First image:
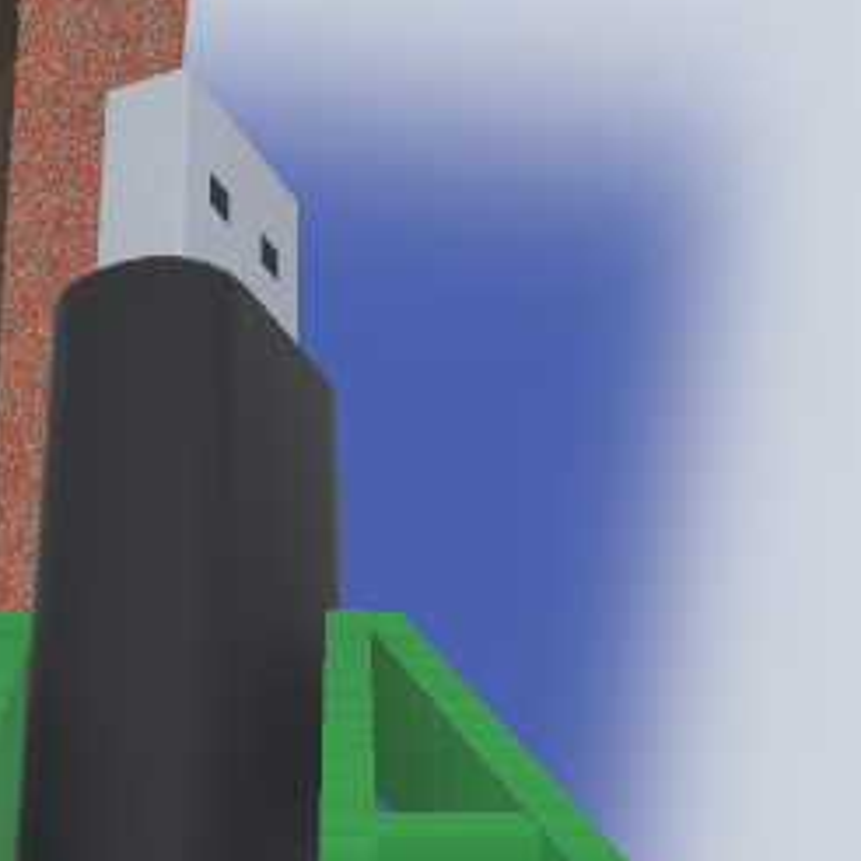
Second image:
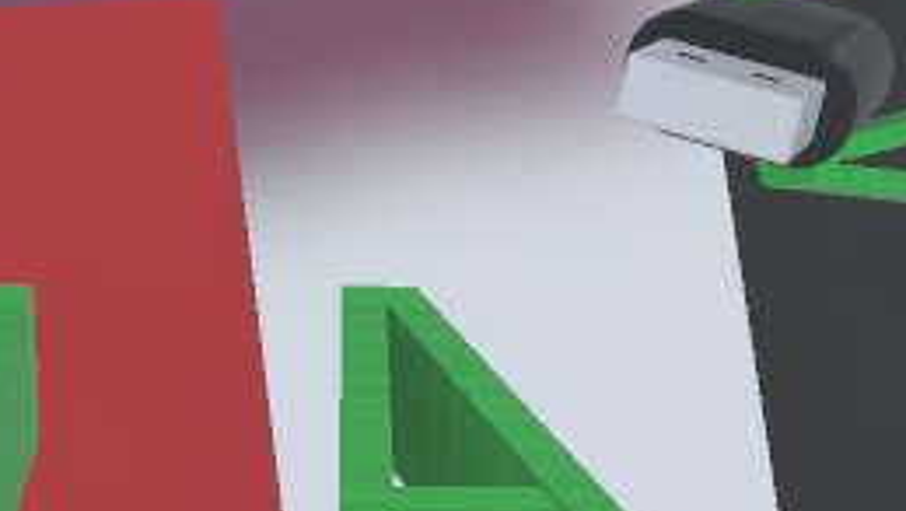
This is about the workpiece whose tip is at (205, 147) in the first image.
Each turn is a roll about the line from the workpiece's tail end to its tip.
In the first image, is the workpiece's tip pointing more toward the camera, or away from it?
away

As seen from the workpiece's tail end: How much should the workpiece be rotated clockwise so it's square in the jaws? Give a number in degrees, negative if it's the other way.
+25

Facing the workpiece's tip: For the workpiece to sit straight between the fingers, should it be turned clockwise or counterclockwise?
counterclockwise
